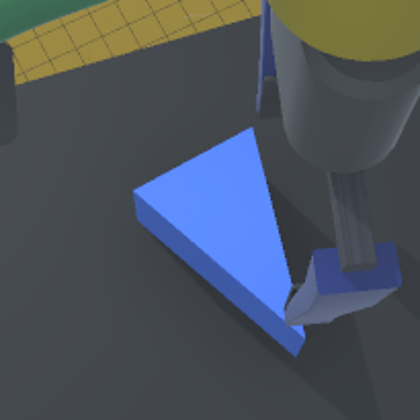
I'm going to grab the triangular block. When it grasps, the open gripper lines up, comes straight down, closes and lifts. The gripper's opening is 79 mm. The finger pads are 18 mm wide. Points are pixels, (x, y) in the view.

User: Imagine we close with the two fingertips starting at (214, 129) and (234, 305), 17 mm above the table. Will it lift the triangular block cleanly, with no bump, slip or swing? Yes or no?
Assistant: No
